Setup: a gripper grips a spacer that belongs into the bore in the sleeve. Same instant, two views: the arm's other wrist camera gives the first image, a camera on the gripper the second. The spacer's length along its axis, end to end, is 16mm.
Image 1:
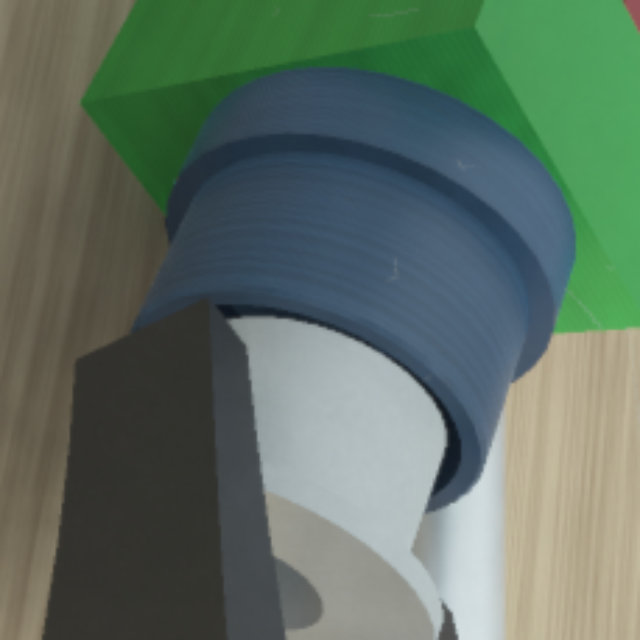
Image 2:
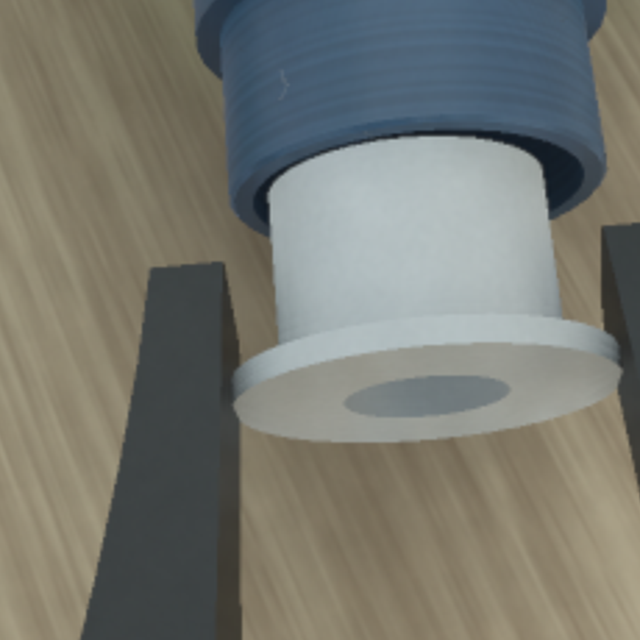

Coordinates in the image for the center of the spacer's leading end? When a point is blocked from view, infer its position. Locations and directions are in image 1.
(312, 404)
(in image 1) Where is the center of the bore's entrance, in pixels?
(299, 411)
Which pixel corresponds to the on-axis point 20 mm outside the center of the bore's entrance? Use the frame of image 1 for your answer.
(213, 628)
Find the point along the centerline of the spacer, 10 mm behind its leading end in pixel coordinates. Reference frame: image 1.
(271, 510)
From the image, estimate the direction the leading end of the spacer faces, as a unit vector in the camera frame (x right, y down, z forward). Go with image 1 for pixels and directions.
[0.37, -0.73, 0.58]
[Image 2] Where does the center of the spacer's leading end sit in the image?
(405, 188)
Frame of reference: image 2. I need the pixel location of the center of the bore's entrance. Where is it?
(418, 193)
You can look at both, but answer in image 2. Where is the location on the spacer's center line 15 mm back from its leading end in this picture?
(425, 377)
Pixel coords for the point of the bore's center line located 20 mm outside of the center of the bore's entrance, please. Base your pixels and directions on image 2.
(445, 446)
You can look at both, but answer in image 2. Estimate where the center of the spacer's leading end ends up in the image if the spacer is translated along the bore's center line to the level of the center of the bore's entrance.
(405, 186)
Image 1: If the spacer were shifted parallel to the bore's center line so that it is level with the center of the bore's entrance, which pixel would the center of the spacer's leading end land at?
(313, 403)
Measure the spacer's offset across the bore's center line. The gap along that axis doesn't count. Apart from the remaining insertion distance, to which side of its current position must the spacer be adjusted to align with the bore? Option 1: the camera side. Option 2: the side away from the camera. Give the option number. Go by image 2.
2
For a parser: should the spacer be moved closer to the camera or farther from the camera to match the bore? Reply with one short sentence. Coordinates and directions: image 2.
It should be moved farther from the camera.
